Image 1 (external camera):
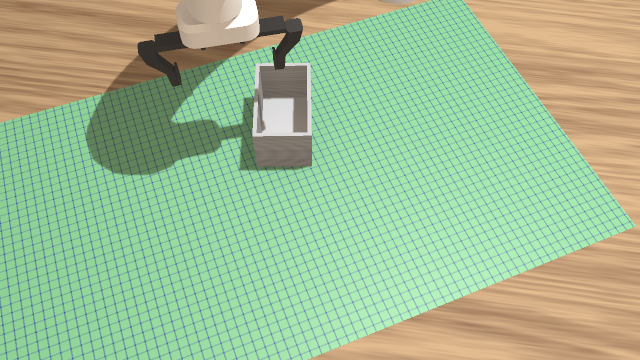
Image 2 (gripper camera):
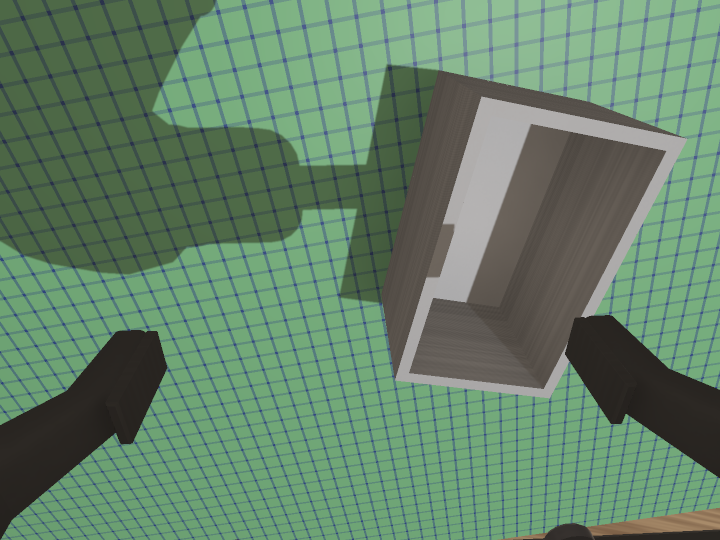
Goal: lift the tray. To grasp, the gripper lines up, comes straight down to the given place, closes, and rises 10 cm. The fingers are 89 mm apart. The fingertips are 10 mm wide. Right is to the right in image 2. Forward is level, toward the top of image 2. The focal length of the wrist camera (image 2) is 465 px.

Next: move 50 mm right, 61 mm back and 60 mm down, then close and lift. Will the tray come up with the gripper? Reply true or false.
false

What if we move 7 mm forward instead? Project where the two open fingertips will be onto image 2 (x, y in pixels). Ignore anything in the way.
(156, 321) and (575, 308)

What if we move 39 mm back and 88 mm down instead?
(249, 287) and (459, 281)

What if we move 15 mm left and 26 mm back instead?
(122, 434) and (486, 419)

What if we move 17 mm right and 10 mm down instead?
(248, 320) and (618, 309)

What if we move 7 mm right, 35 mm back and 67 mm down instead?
(258, 306) and (491, 299)

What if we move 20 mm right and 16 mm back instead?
(263, 398) and (635, 384)

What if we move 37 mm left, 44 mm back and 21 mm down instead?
(90, 422) and (386, 411)
